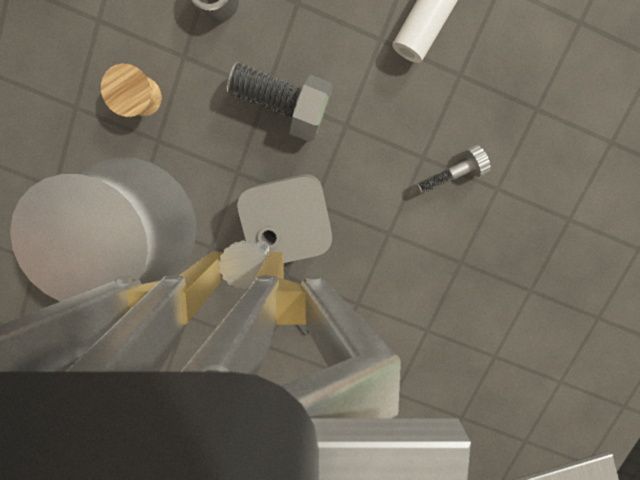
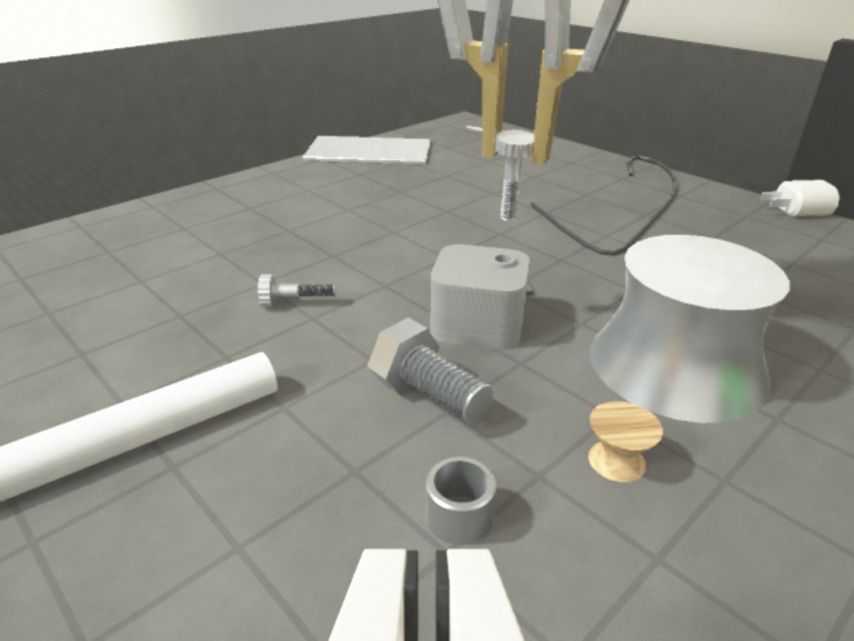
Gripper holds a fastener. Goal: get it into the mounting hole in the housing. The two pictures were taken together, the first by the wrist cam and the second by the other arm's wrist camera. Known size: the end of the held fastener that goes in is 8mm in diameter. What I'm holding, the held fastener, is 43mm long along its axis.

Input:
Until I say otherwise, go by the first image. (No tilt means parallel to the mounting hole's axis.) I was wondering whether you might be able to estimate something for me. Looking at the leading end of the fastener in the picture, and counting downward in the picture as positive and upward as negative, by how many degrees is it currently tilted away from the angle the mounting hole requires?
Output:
+3.8°
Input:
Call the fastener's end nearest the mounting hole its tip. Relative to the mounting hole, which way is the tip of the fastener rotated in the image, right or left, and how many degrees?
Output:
Right, 2.3 degrees
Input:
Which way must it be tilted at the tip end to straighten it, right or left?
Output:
left
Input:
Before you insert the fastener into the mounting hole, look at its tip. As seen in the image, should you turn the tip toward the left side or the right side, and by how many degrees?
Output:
The left side, 2.3 degrees
